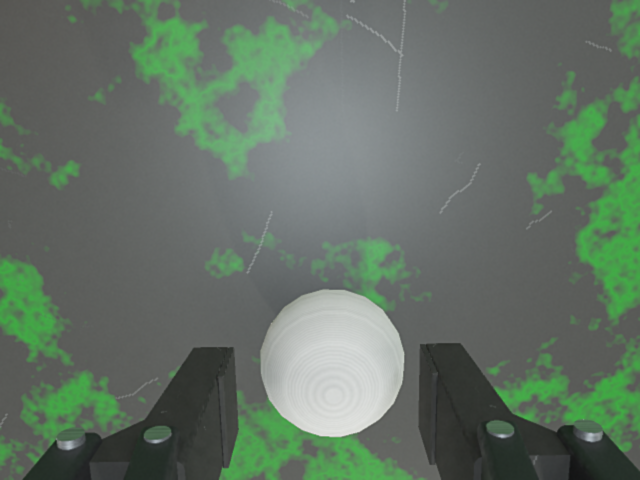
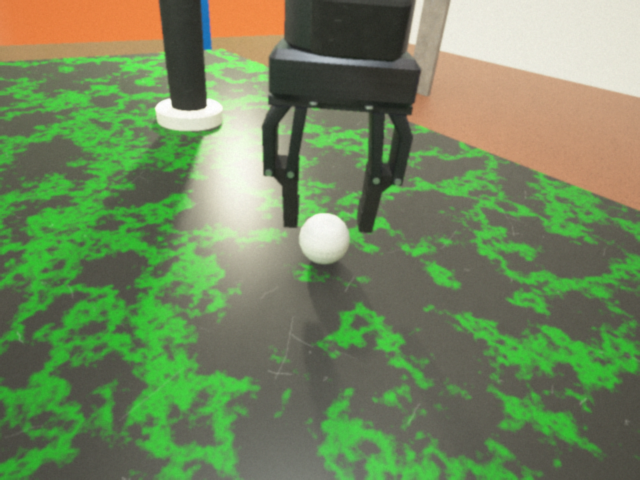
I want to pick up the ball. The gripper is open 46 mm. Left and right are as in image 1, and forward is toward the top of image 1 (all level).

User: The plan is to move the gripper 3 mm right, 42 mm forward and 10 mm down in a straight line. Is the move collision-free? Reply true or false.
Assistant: true
